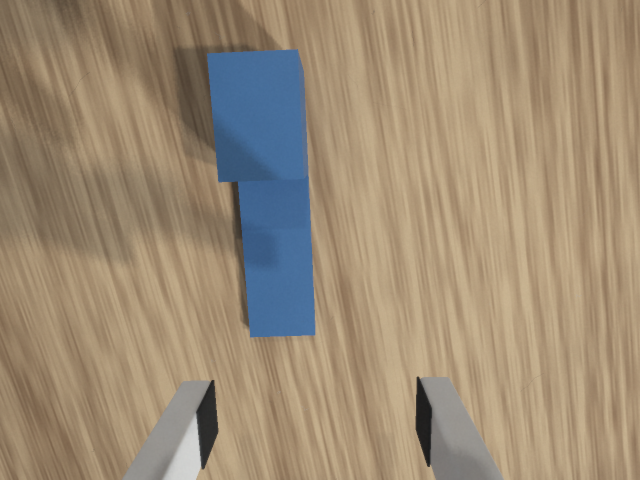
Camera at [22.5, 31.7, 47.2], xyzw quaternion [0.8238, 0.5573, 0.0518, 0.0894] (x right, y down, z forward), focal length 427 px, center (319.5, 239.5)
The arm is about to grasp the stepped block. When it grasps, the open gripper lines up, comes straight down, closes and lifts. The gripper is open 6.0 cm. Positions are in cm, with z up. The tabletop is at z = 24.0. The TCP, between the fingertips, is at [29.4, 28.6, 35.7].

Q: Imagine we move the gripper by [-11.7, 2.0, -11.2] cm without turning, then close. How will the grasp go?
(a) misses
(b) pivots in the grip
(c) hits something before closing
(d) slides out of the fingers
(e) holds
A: e

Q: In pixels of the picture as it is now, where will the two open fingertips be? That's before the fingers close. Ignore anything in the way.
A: [210, 68] and [329, 65]

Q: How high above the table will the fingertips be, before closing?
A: 0.5 cm

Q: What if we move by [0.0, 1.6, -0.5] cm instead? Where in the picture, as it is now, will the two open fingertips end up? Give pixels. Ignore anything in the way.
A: [268, 379] and [463, 376]
